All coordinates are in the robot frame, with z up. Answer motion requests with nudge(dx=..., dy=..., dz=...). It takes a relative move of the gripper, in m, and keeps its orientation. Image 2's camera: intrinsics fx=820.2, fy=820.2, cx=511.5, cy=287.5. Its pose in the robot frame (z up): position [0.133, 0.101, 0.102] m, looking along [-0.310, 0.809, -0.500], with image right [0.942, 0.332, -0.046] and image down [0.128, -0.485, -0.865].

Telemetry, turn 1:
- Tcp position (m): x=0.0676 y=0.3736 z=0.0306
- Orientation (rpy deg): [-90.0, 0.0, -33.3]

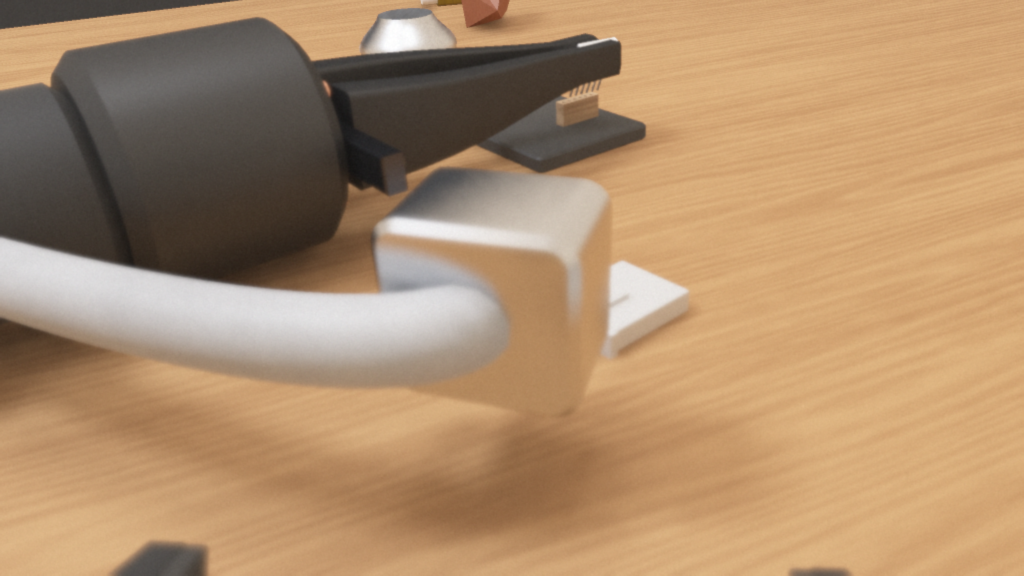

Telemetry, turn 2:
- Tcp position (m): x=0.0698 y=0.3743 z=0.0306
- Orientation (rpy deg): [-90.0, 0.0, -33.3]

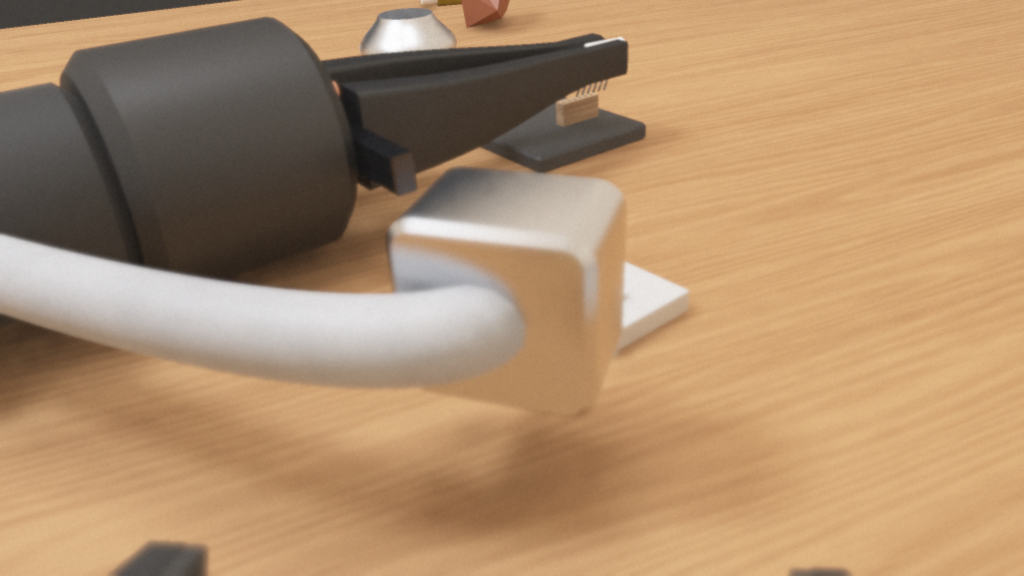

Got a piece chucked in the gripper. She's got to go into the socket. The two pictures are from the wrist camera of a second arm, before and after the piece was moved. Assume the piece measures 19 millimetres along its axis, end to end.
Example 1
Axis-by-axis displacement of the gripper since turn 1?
x=0.0022 y=0.0007 z=0.0000
